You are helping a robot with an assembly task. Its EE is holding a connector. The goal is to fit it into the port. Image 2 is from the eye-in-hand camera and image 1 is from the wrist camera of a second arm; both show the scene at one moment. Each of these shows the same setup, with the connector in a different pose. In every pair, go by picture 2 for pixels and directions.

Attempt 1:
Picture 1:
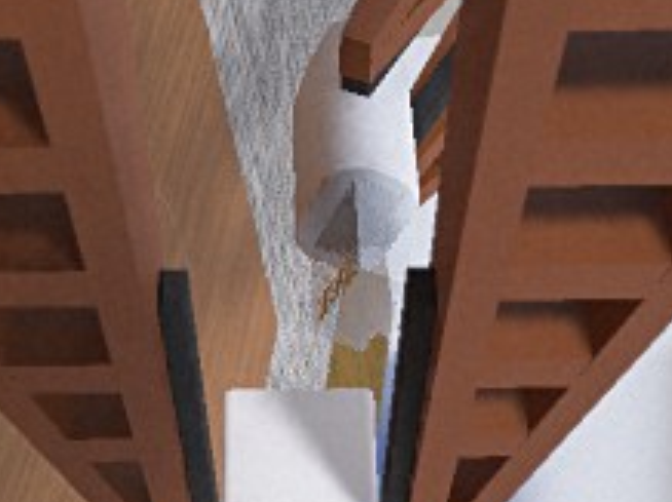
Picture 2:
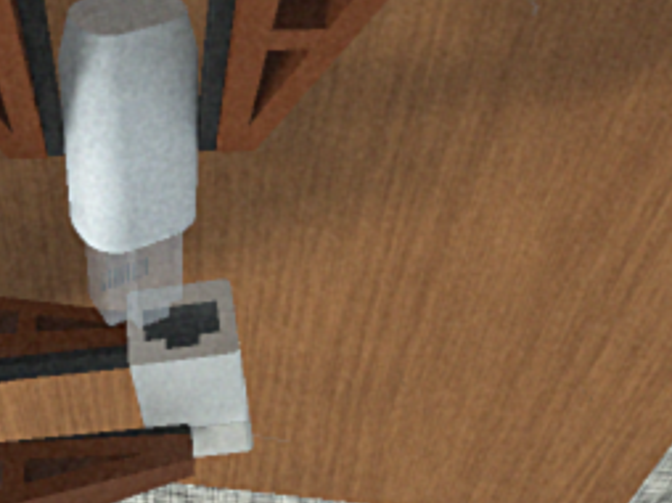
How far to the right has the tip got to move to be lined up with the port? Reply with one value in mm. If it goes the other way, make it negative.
5.9

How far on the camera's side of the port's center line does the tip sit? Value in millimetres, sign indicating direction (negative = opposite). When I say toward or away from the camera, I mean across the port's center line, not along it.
6.7

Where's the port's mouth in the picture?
(180, 320)

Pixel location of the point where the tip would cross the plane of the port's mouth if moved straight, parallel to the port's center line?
(149, 359)

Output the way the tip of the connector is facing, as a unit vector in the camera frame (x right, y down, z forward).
[0.04, 0.78, 0.63]

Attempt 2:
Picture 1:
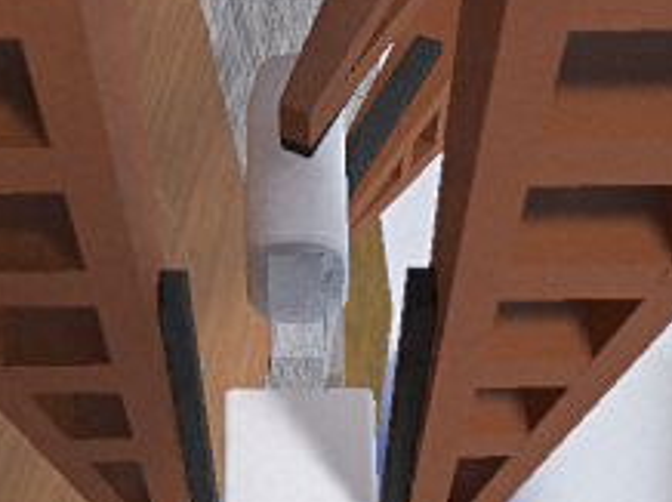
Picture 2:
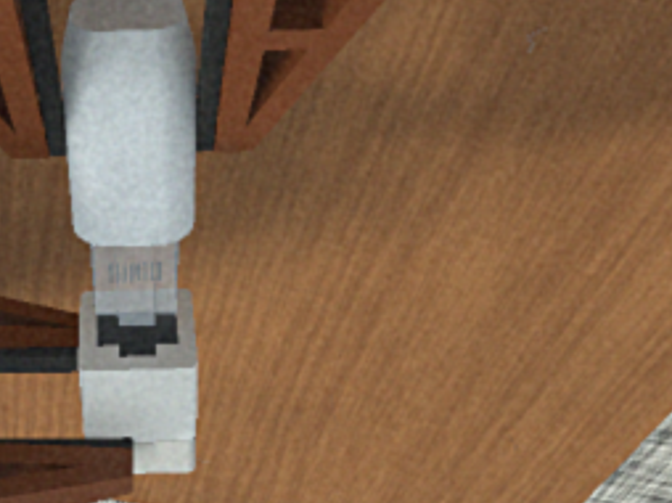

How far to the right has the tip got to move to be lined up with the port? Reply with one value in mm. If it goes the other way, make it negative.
0.0

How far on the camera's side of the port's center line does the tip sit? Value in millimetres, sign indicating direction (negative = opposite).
0.0

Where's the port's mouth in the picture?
(136, 328)

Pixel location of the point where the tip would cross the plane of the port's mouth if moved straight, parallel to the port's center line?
(136, 328)

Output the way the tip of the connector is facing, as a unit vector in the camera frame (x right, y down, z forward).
[0.04, 0.78, 0.63]
